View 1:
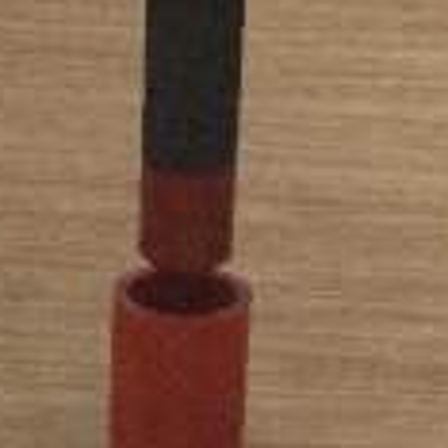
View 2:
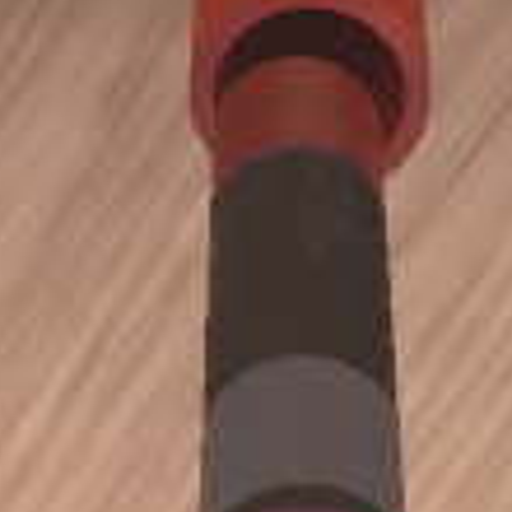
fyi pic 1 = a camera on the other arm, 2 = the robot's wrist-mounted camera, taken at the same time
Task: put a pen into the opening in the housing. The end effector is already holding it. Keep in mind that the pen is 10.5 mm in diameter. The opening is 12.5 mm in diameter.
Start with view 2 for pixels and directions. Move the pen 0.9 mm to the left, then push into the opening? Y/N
No. That move goes the wrong way. Shift the pen 0.9 mm to the right. Then push it straight in.
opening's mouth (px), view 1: (182, 292)
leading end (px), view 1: (185, 258)
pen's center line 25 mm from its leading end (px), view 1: (193, 41)
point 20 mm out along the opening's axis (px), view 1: (190, 123)
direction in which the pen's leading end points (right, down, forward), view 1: [-0.02, 0.86, 0.52]
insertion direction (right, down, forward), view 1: [-0.02, 0.86, 0.52]
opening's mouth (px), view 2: (310, 94)
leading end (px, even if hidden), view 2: (296, 124)
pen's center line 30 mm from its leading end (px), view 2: (300, 393)
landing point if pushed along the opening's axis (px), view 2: (296, 90)
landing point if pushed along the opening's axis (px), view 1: (183, 295)

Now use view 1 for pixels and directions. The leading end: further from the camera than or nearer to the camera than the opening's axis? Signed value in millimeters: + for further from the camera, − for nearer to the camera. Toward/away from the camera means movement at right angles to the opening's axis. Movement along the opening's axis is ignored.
-1.0

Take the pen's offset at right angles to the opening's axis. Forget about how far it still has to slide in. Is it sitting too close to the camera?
Yes
